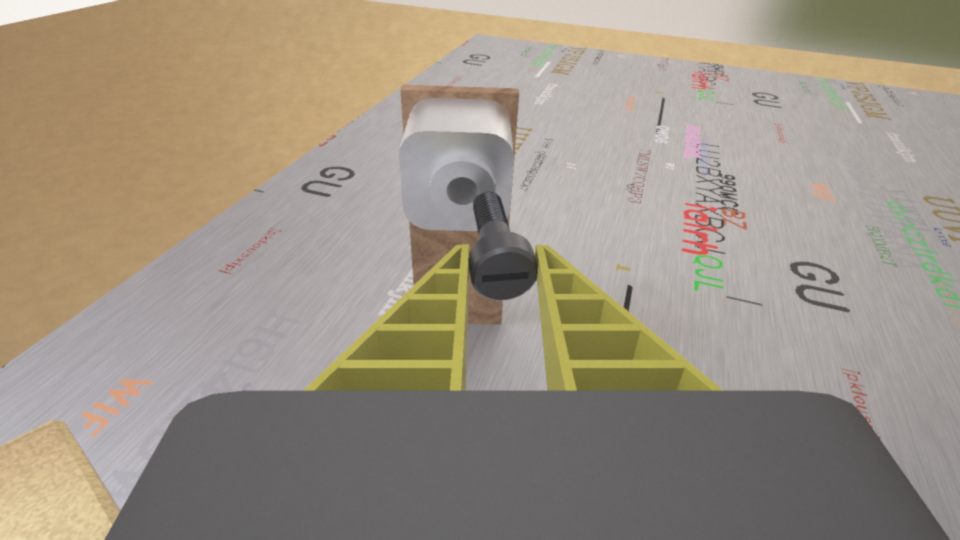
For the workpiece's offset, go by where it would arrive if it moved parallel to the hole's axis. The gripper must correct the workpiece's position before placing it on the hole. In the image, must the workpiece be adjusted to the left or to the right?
To the left
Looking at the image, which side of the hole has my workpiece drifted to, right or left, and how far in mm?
Right, 8.4 mm
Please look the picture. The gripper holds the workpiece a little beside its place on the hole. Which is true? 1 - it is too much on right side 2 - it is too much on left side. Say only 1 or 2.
1
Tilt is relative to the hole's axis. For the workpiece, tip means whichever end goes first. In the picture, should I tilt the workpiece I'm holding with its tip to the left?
No
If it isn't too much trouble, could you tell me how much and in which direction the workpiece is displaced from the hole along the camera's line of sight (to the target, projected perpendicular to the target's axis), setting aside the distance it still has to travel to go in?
1.0 mm away from the camera
